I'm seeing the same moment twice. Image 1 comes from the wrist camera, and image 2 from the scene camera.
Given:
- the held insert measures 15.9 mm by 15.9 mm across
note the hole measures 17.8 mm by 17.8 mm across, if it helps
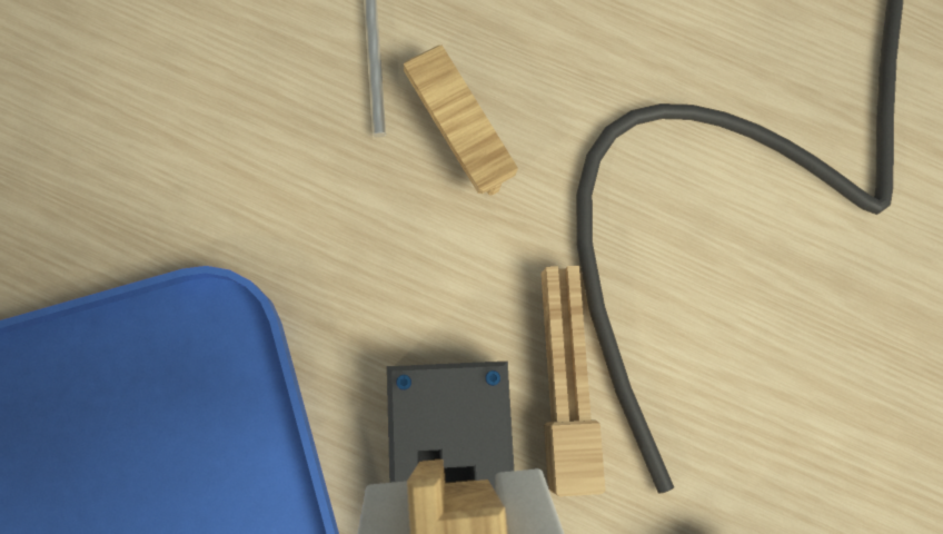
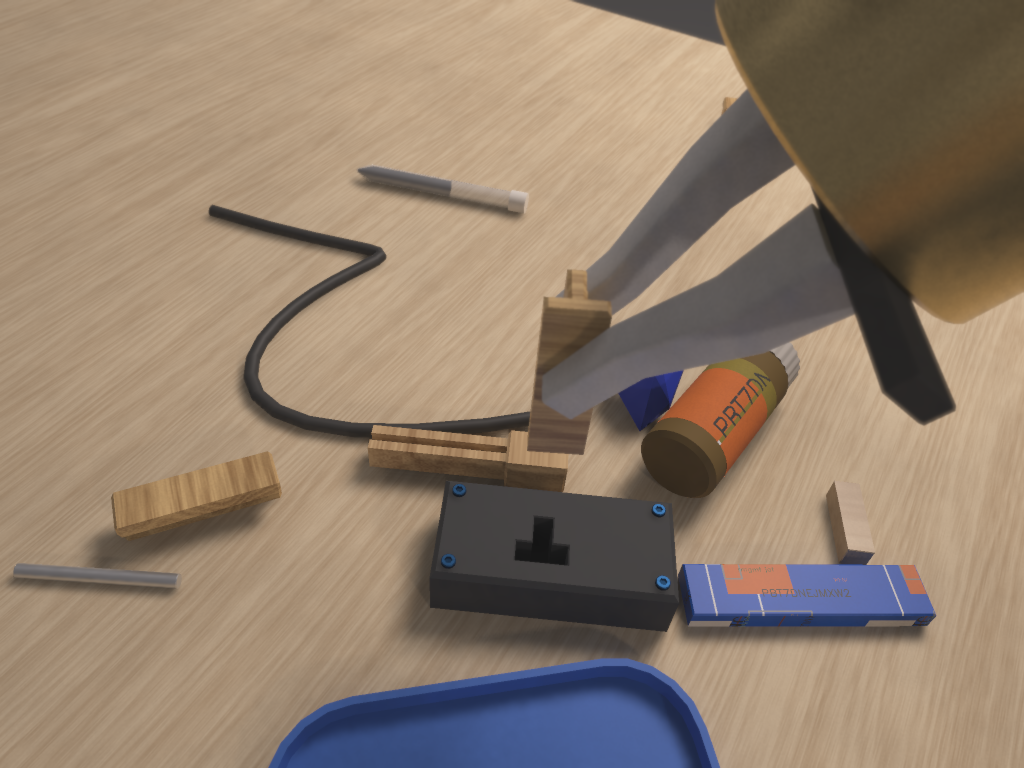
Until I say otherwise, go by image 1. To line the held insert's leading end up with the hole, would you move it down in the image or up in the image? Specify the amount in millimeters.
1.2 mm down

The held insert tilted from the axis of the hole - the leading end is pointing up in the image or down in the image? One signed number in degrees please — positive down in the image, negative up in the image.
0

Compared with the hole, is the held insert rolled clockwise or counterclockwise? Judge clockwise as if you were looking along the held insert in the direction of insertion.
counterclockwise

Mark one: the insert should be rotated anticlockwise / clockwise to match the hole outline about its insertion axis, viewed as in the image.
clockwise

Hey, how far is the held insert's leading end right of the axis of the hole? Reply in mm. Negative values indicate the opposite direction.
-0.1

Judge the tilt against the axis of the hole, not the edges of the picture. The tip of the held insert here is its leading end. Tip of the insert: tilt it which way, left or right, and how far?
2° to the left

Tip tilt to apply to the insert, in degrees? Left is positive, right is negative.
+2°
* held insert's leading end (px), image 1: [455, 492]
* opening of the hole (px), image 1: [446, 478]
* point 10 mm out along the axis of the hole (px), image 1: [448, 481]
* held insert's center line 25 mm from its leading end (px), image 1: [456, 505]
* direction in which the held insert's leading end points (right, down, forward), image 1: [-0.03, 0.20, 0.98]
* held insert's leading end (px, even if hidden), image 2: [555, 433]
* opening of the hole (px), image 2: [542, 539]
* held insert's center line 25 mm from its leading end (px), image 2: [564, 375]
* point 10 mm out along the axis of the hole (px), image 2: [545, 522]
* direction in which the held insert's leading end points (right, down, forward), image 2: [-0.06, 0.66, 0.75]
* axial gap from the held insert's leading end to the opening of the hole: 55.8 mm
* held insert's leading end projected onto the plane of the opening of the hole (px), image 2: [538, 539]
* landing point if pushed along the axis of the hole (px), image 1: [446, 474]

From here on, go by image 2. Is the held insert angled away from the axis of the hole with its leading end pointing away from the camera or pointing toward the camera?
away
